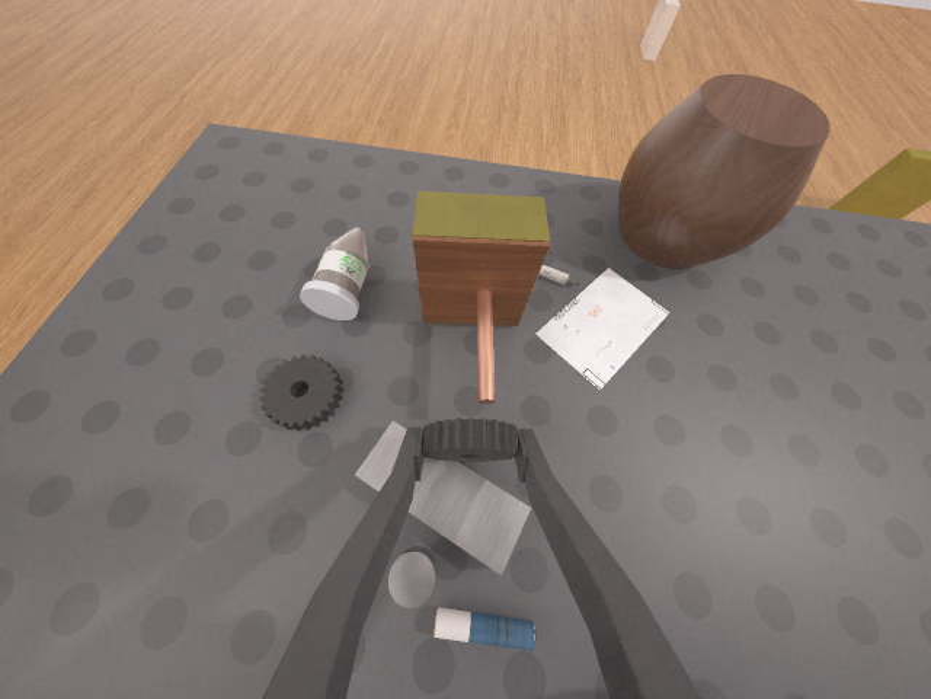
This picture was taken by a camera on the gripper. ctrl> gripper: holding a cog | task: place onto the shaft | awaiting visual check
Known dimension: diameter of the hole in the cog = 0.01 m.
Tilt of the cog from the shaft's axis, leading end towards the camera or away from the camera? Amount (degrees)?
0 degrees
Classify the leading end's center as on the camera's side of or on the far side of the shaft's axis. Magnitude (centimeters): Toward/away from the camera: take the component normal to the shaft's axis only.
Can't tell exactly from this view: somewhere between 0.50 cm to the camera's side and 0.60 cm to the far side. I'd look again from closer, or from another side.
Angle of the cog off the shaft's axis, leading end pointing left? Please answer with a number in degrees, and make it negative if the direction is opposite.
0
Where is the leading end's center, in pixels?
(470, 429)
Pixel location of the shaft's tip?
(486, 401)
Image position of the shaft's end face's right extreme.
(495, 401)
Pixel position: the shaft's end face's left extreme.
(478, 401)
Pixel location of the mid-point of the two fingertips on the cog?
(469, 441)
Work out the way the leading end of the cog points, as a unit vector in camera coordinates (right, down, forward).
[0.01, -0.90, 0.44]
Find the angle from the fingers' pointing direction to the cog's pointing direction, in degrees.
41 degrees
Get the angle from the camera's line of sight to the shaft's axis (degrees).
73 degrees
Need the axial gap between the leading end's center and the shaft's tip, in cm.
1.38 cm
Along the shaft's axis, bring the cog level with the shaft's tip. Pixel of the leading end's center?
(470, 400)
